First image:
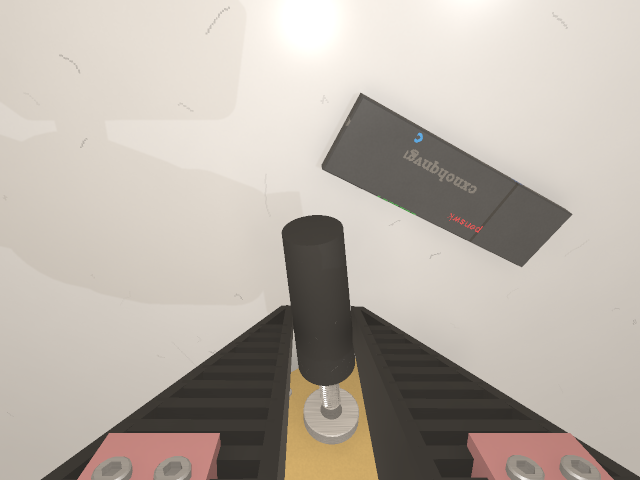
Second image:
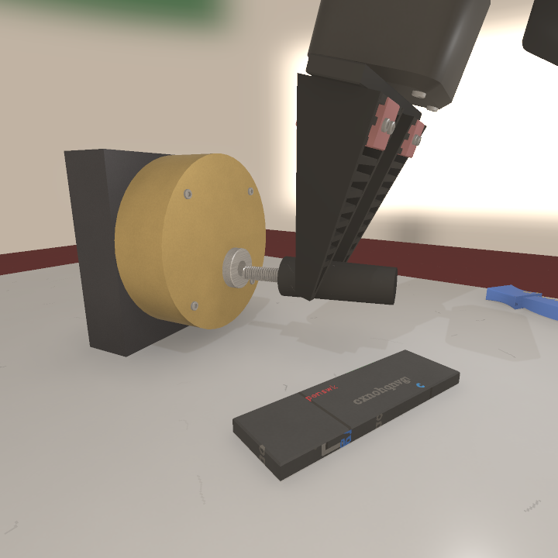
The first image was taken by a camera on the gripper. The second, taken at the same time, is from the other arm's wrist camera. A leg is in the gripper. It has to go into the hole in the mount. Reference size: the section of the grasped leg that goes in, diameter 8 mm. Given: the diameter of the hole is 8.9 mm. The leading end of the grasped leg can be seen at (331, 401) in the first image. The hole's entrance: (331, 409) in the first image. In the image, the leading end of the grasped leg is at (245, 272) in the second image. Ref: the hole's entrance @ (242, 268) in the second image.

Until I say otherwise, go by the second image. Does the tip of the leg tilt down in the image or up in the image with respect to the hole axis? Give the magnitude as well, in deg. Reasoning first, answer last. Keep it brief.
Tip at (245, 272)
50 mm back along its center line: (332, 280)
If it were straight, that would be at (329, 282)
The difference has a component of 2.5 px up in the image
At about 1.96 px/mm, that's 2.5 / 1.96 = 1.3 mm
Its back end leans asin(1.3 / 50) = 1° that way, so its tip points down in the image
Final answer: 1° down
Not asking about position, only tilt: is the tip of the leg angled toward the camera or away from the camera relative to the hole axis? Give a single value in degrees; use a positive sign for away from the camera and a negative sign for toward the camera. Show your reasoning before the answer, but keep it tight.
If it were straight, the leg would be seen about 59° from end-on
It's seen about 64° from end-on
Its back end leans 64 - 59 = 5° away from the camera, so its tip points toward the camera
Final answer: -5
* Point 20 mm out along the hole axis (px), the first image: (332, 376)
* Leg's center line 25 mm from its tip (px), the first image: (326, 359)
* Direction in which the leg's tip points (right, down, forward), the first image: [0.08, 0.85, 0.51]
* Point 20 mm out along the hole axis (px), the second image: (273, 272)
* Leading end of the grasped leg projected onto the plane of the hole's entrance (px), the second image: (242, 271)
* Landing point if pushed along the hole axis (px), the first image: (330, 404)
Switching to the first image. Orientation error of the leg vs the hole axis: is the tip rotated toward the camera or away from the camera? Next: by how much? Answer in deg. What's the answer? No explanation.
1° away
